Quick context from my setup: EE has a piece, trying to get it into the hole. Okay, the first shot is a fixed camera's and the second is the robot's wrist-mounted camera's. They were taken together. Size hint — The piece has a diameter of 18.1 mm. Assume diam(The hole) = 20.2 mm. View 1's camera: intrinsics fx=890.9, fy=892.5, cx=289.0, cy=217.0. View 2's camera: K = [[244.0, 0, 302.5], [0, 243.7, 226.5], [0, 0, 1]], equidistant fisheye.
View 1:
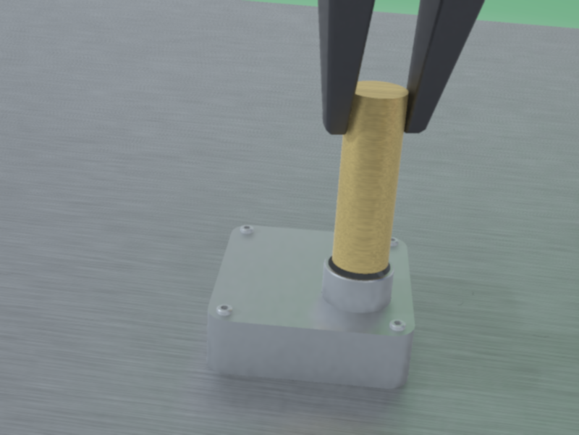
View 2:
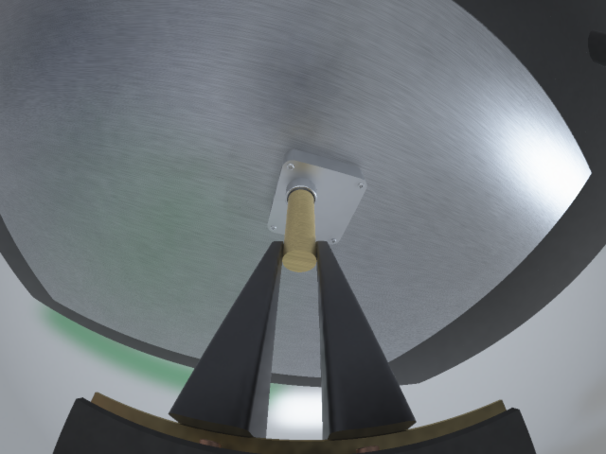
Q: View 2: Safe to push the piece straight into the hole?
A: Yes. It's lined up and straight, so guide it straight in.
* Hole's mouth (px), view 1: [359, 264]
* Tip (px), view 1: [360, 260]
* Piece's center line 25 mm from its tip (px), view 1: [367, 188]
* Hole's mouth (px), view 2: [301, 199]
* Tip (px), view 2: [301, 200]
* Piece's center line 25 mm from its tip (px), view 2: [300, 223]
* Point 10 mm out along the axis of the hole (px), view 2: [300, 208]
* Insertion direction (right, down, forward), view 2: [0.01, -0.65, 0.76]
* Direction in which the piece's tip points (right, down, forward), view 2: [0.01, -0.65, 0.76]
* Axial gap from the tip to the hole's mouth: 1.9 mm
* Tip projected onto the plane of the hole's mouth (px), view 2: [301, 199]
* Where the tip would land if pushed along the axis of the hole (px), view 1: [359, 265]
